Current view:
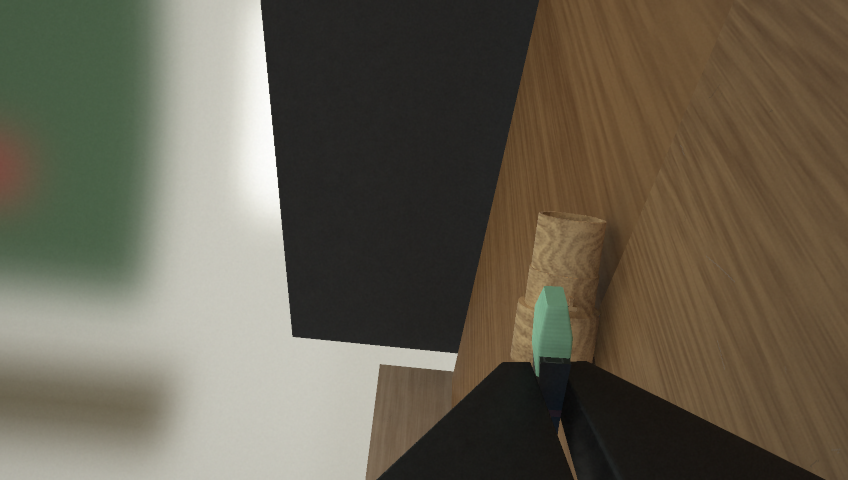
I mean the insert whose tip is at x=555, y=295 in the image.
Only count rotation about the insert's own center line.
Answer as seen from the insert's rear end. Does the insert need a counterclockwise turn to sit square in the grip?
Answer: no

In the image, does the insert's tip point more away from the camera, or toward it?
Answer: toward

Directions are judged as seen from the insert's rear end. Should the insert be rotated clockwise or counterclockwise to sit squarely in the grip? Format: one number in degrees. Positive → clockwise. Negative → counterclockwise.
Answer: +5
